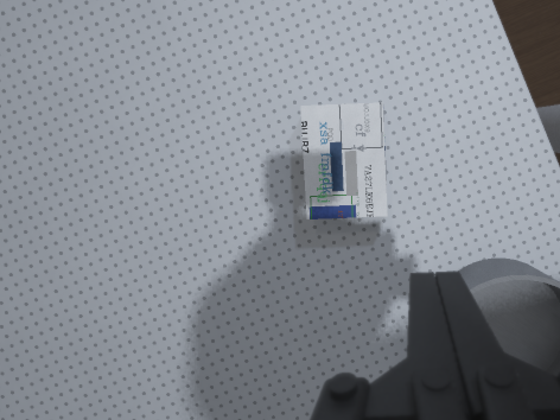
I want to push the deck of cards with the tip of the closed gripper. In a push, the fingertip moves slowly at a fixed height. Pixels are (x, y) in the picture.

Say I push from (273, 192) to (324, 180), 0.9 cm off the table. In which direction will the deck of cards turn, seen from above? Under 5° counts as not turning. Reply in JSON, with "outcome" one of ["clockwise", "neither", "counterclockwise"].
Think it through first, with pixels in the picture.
In the picture, it goes mostly right.
The center of mass is at (346, 160).
The push's line passes below the center of mass.
Pushing right, below the center of mass, turns it counterclockwise.
Answer: {"outcome": "counterclockwise"}
